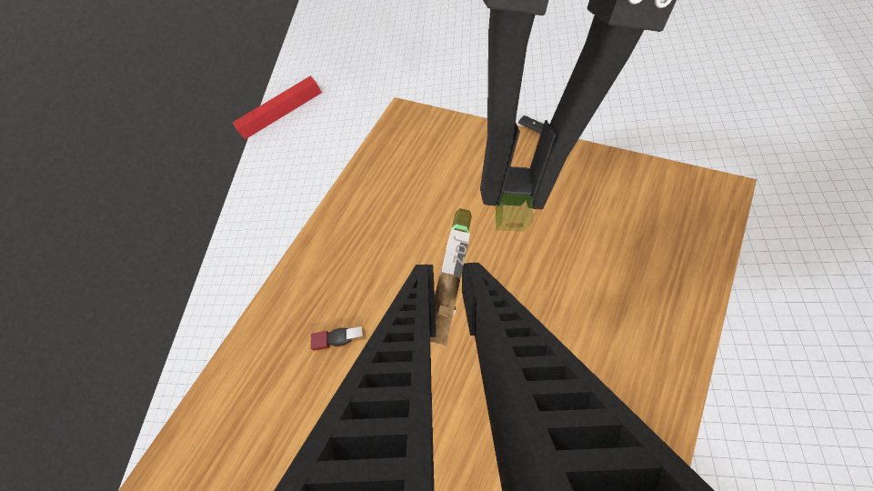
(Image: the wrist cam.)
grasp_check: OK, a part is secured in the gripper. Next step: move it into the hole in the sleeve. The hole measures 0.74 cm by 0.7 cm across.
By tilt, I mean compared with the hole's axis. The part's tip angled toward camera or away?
away

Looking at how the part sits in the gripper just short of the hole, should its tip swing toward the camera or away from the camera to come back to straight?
Its tip should swing 7° toward the camera.

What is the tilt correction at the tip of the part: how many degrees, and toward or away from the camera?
7° toward the camera

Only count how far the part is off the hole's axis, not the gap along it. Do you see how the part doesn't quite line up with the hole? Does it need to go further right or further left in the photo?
It needs to go further right.

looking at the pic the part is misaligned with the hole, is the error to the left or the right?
to the left

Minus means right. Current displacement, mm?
18.8 mm

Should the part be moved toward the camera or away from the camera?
away from the camera

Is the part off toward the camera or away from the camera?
toward the camera

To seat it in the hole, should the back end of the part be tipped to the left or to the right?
right

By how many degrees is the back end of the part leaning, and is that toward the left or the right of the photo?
11°, toward the left.
